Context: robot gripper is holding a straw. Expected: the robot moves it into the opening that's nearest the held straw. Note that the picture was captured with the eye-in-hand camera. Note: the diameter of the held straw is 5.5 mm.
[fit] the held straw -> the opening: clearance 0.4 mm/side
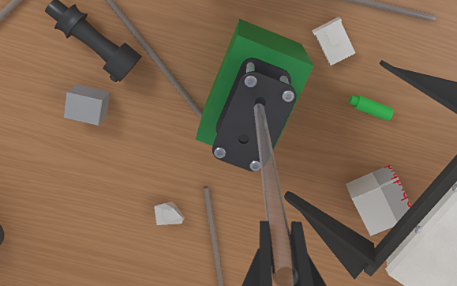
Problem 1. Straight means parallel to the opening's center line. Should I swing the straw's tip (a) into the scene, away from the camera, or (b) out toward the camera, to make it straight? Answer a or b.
b

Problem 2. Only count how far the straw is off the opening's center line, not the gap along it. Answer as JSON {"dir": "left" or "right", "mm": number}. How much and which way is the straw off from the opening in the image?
{"dir": "left", "mm": 0.9}

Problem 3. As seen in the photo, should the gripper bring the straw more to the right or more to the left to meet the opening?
It should bring it more to the right.
